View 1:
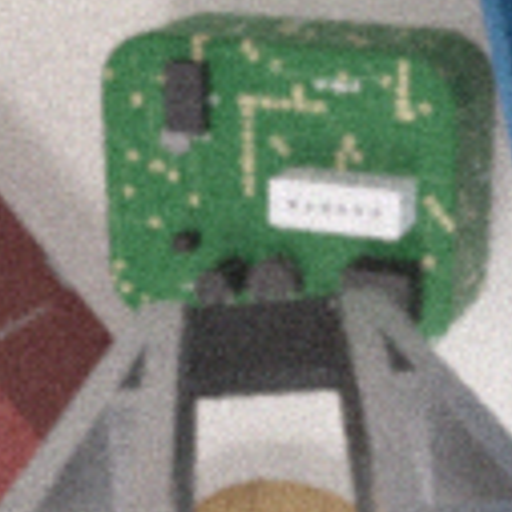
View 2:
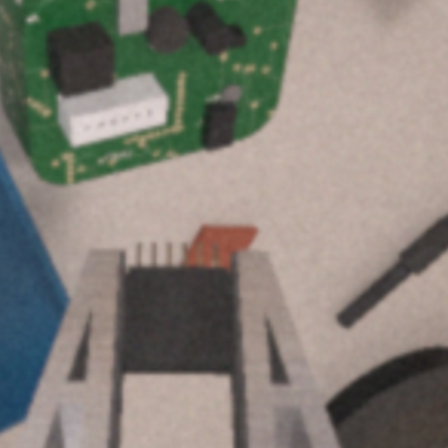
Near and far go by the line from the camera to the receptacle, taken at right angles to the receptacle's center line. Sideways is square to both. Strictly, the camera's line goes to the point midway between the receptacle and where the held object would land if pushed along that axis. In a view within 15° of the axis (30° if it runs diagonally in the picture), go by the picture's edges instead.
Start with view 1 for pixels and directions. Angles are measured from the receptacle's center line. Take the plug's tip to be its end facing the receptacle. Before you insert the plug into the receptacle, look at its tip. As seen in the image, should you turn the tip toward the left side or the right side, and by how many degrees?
The right side, 25 degrees
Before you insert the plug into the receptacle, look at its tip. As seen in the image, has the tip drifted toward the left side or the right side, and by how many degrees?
The left side, 25 degrees
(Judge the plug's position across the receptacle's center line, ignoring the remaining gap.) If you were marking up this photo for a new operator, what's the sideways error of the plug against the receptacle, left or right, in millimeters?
Right, 3.5 mm
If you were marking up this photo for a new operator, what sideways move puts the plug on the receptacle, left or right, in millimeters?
Left, 3.5 mm
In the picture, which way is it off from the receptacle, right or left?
right
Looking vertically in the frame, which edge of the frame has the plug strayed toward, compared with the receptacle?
The bottom edge
